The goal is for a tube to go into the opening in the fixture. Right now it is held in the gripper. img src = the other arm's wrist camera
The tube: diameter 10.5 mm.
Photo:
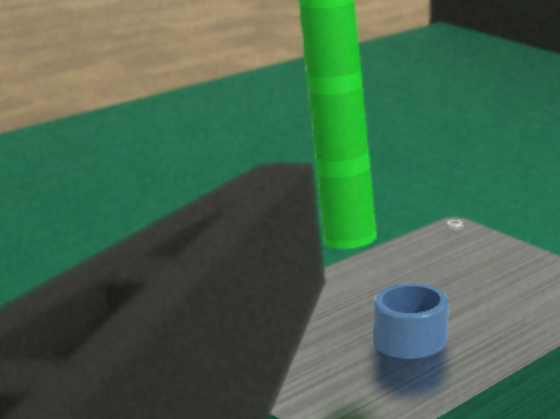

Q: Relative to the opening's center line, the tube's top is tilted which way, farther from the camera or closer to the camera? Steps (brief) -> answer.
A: Tip at (350, 238)
30 mm back along its center line: (336, 99)
If it were straight, that would be at (351, 101)
The difference has a component of 2.6 px farther from the camera
At about 1.64 px/mm, that's 2.6 / 1.64 = 1.6 mm
Its top leans asin(1.6 / 30) = 3° that way, so its tip points closer to the camera
So: Farther
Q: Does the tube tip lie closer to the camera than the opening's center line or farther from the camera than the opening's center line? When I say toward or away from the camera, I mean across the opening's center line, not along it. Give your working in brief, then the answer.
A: Tip at (350, 238), opening at (411, 299)
Gap along the axis ≈ 12.4 mm
Pushed straight in, it lands at (350, 292)
Its miss has a component of 7.9 px farther from the camera
Scale that way ≈ 2.24 px/mm
Offset = 7.9 / 2.24 = 3.5 mm
So: Farther
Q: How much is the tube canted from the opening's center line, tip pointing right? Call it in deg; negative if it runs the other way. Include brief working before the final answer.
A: Tip at (350, 238)
30 mm back along its center line: (336, 99)
If it were straight, that would be at (351, 101)
The difference has a component of 15.0 px left
At about 5.19 px/mm, that's 15.0 / 5.19 = 2.9 mm
Its top leans asin(2.9 / 30) = 6° that way, so its tip points right
So: 6
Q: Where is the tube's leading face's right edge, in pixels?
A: (376, 236)
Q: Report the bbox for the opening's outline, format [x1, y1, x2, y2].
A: [382, 286, 440, 312]
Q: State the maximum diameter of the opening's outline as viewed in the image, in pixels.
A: 58 px
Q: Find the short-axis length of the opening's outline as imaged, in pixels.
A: 27 px
